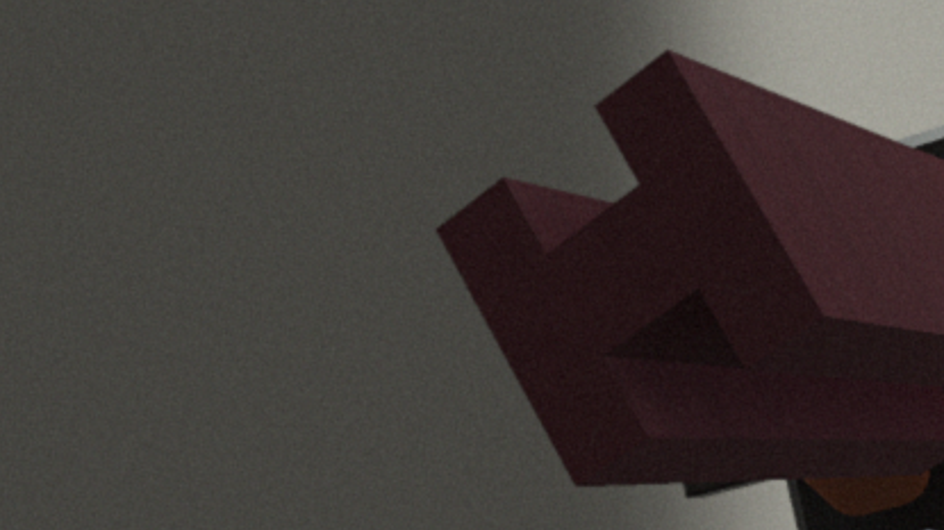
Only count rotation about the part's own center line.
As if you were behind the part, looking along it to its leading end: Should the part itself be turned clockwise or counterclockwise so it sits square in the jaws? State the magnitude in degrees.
counterclockwise, 17.7 degrees
